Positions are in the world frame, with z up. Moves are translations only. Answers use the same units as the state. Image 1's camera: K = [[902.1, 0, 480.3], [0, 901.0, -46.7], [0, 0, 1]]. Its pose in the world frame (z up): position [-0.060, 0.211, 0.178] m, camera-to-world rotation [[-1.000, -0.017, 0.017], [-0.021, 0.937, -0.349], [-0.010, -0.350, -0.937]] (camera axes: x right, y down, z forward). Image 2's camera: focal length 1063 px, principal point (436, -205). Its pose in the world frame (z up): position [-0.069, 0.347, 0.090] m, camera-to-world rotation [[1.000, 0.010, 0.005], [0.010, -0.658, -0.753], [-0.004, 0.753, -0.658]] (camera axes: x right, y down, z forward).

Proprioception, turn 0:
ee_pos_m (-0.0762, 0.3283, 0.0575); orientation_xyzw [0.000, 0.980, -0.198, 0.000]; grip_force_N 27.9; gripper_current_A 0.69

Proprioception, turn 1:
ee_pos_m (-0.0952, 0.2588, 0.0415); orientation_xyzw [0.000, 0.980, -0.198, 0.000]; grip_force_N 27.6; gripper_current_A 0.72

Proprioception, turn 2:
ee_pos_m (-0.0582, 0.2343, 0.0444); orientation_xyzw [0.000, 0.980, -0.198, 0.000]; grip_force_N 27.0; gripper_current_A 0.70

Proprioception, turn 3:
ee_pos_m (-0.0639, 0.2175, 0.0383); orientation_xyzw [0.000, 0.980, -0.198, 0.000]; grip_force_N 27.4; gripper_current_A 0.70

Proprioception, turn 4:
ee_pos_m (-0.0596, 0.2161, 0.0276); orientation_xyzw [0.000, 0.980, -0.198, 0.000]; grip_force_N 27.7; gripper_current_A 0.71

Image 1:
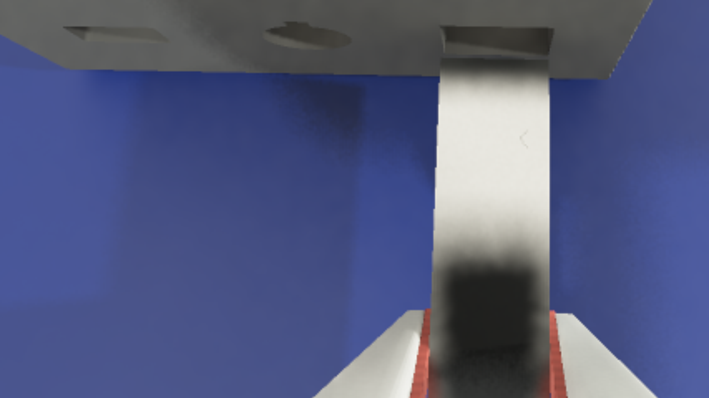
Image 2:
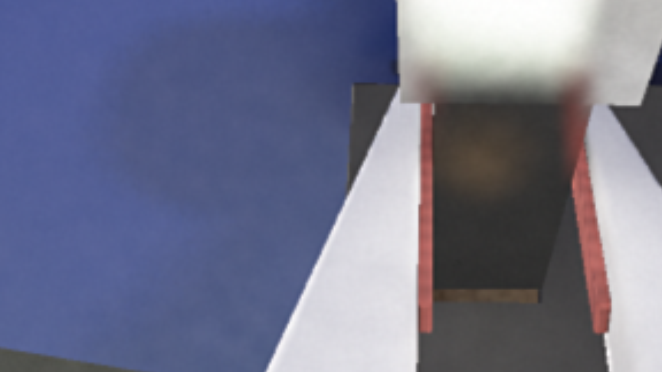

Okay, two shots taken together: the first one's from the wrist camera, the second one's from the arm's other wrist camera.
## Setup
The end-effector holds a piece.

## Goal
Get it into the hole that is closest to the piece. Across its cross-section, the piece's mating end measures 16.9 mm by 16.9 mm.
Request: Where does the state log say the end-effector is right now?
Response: (-0.0596, 0.2161, 0.0276)

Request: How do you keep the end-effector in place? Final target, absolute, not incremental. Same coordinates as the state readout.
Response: (-0.0596, 0.2161, 0.0276)

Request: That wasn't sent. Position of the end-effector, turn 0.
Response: (-0.0762, 0.3283, 0.0575)
